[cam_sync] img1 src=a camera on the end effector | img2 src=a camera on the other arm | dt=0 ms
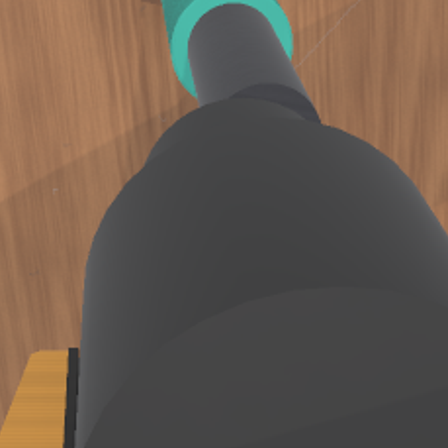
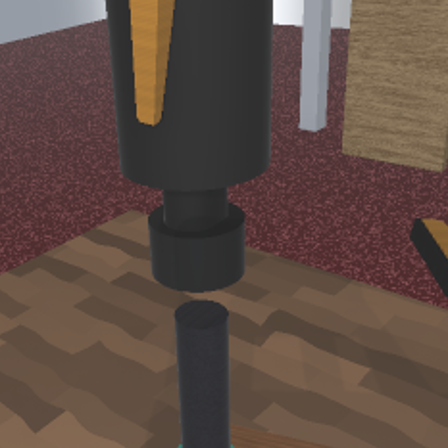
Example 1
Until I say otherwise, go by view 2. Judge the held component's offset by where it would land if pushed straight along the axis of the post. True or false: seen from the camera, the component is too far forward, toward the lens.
True
